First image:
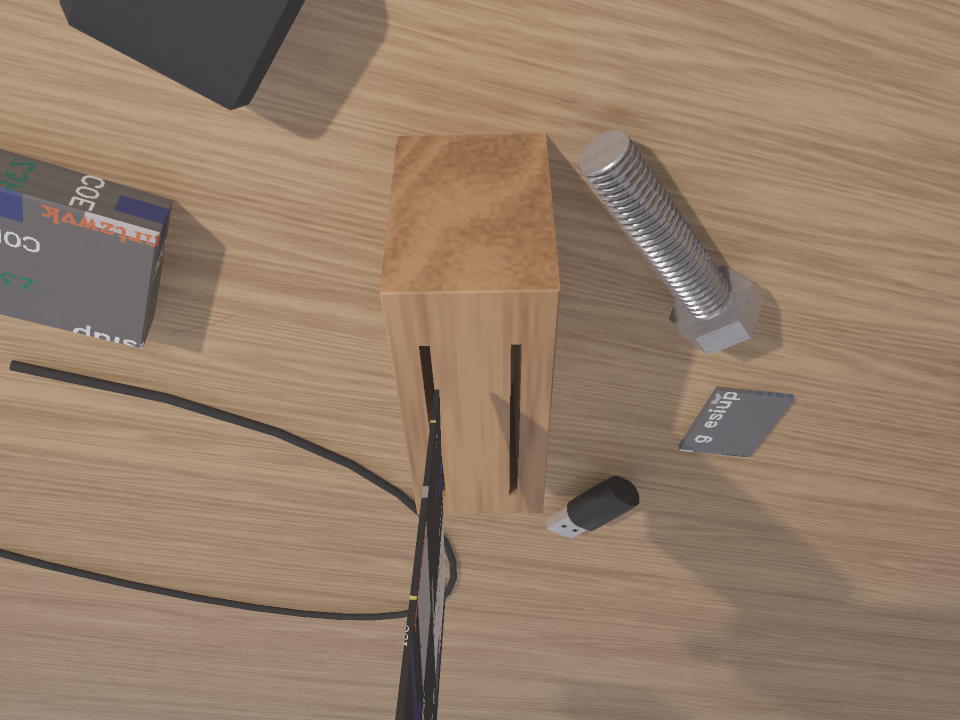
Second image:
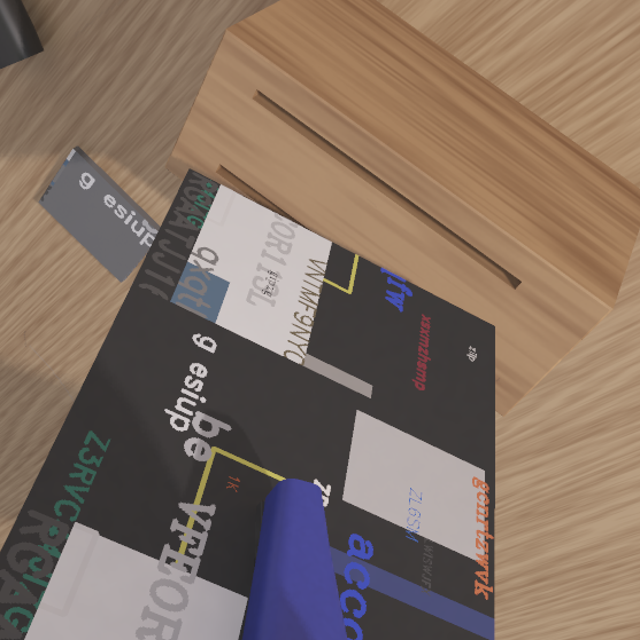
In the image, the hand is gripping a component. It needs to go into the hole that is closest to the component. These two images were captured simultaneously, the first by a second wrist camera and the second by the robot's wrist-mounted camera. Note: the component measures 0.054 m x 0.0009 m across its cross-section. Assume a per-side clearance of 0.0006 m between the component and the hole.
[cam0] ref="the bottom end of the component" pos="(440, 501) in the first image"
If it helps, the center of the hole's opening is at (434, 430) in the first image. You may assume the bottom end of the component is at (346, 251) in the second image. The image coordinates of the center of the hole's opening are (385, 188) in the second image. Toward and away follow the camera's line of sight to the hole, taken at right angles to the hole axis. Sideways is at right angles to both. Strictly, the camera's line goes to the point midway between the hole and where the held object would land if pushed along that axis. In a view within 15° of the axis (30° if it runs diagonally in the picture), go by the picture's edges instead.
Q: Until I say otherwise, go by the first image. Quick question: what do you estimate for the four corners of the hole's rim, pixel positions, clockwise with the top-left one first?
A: (418, 347), (429, 346), (446, 495), (437, 495)

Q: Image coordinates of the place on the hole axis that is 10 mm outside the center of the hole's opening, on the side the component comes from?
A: (432, 470)

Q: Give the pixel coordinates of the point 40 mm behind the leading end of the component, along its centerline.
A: (424, 680)

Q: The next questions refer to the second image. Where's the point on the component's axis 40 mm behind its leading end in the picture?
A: (305, 444)

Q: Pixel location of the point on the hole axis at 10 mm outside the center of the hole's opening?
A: (363, 213)

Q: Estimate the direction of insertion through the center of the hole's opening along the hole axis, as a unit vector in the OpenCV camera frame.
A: [0.41, -0.49, 0.76]

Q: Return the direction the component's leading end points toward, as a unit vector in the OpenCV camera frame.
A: [0.15, -0.64, 0.75]

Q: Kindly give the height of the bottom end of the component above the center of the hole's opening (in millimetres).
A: 18 mm

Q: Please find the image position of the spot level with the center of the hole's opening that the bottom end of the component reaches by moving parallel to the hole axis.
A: (388, 204)

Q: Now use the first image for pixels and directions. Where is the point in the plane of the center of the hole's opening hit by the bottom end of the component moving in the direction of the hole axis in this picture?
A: (443, 425)

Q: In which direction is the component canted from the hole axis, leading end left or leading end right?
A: Right

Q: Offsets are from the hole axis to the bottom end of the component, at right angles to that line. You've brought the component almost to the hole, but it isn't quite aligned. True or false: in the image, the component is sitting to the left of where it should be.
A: False

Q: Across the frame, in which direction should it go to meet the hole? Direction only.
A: left

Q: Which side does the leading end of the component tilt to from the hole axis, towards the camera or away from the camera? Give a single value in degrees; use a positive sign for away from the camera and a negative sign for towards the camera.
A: 17

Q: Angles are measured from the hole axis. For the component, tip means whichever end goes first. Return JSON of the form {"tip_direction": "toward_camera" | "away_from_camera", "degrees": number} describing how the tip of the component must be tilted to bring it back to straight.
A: {"tip_direction": "toward_camera", "degrees": 17}

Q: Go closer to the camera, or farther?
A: Farther.

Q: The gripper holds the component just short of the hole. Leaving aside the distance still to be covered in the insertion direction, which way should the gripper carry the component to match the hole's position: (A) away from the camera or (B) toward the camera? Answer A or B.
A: A

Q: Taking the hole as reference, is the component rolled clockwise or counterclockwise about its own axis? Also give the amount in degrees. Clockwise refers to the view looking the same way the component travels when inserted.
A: Clockwise, 1°

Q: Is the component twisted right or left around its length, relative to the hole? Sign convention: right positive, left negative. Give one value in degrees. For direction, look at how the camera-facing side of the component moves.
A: 1
